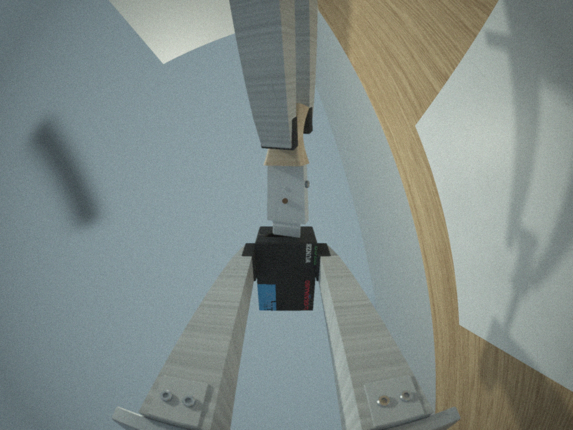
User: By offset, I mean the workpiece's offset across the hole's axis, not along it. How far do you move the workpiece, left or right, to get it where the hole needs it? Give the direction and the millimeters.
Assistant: 5.4 mm left

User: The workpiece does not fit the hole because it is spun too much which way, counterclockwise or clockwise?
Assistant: clockwise
